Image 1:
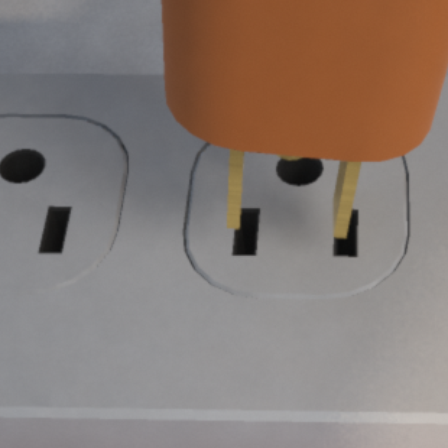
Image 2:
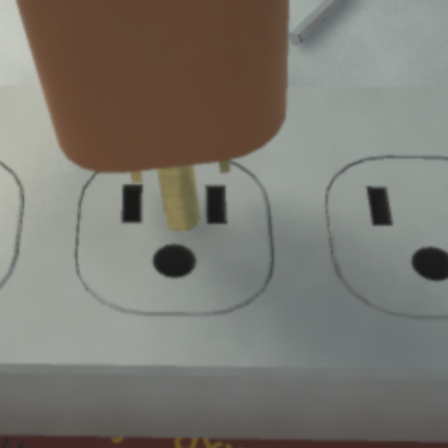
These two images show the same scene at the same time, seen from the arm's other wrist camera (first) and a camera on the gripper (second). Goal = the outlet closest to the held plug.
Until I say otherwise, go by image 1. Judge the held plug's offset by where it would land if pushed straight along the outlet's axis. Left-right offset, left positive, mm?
1 mm

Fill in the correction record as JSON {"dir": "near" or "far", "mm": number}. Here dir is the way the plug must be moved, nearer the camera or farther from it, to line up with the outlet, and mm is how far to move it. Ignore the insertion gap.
{"dir": "far", "mm": 2}

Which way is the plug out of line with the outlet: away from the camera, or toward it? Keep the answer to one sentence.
It is out of line toward the camera.

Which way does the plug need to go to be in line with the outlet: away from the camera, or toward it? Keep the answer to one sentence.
It needs to go away from the camera.

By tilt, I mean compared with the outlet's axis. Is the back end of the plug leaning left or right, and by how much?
Right, 8.0°
